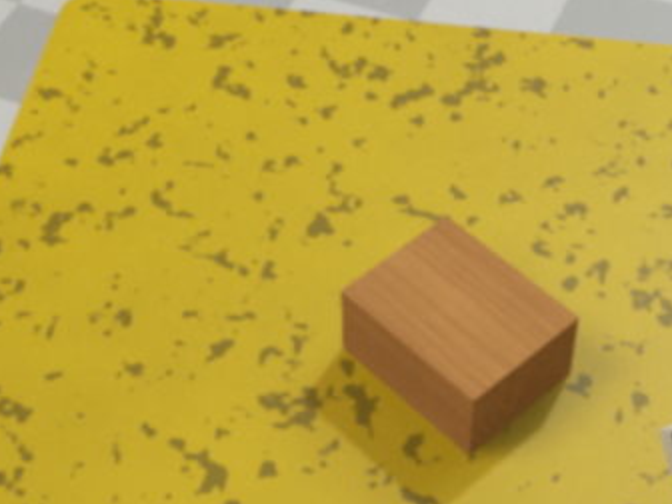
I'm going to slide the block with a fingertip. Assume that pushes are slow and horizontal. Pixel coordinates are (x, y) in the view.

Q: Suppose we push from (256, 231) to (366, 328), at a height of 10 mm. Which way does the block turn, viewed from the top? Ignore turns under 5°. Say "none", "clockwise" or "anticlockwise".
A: anticlockwise
